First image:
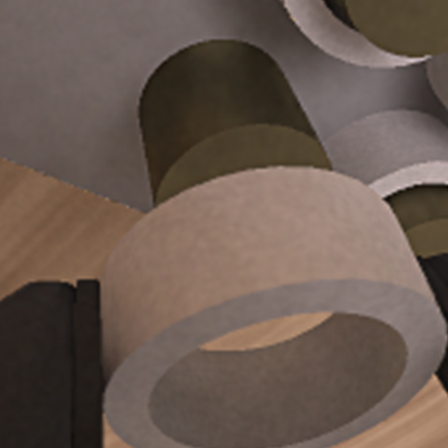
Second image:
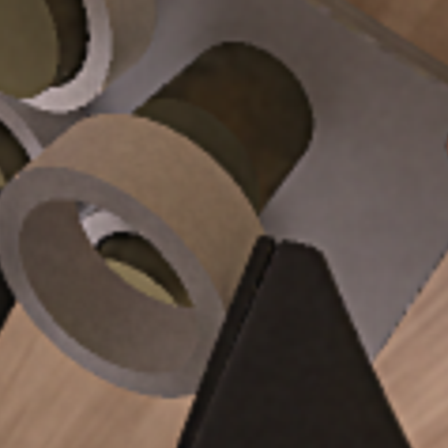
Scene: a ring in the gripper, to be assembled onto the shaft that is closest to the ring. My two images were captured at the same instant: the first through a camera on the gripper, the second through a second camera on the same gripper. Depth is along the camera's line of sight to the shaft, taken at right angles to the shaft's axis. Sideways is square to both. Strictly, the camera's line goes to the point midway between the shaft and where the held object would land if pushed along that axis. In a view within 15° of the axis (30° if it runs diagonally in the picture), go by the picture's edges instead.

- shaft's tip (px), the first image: (246, 199)
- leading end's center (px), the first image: (255, 284)
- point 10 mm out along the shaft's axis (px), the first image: (268, 266)
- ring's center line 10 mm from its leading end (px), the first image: (275, 371)
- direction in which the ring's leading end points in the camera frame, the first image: [-0.03, -0.59, 0.81]
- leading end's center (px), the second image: (155, 228)
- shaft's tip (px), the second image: (188, 172)
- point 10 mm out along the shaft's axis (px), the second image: (150, 214)
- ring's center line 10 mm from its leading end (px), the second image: (114, 278)
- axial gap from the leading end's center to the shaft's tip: 12.3 mm
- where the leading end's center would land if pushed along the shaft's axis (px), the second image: (202, 176)
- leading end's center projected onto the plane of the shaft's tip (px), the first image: (229, 199)

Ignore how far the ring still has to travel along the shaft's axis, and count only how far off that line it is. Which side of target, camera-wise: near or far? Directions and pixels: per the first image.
Near.

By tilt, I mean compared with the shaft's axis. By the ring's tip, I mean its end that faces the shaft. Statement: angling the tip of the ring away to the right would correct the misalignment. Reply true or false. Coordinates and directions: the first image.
false

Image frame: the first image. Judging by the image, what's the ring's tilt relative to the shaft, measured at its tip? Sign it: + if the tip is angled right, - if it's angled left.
2°
